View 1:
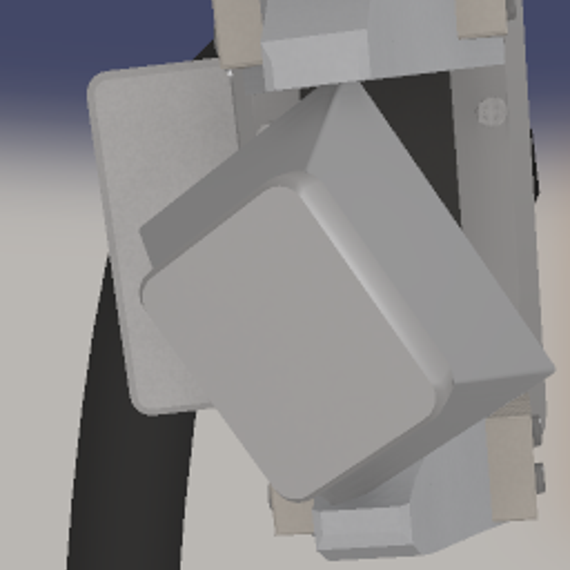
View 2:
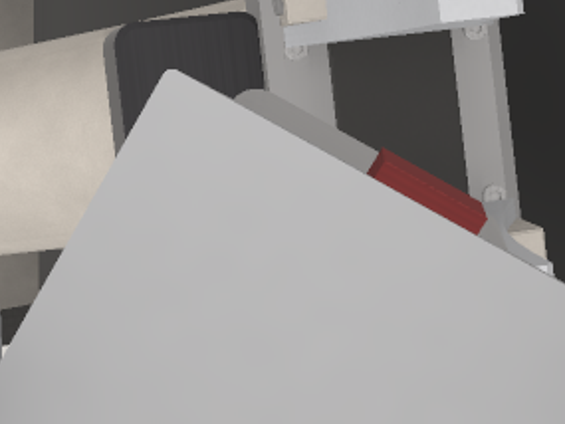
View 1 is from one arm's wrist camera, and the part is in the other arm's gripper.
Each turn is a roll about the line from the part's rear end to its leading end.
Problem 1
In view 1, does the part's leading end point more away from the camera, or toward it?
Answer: Toward
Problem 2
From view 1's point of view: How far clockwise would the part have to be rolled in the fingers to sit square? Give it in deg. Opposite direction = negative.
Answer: 30.2
